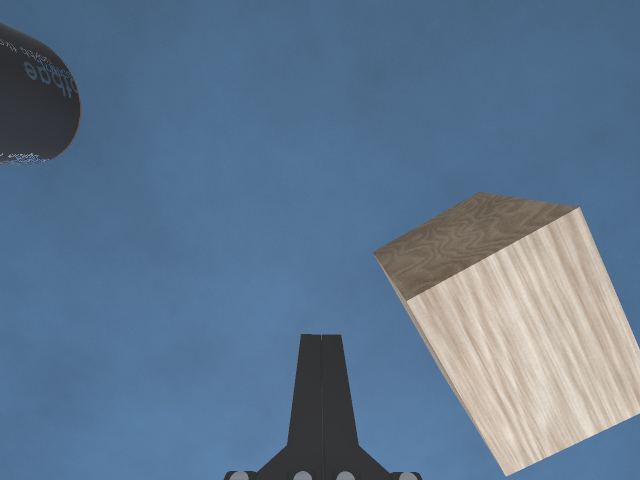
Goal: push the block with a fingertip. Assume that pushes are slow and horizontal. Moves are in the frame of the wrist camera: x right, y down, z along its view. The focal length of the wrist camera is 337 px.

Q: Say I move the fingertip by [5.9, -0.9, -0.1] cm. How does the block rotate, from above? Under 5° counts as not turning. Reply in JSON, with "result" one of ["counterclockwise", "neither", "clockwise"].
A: {"result": "neither"}
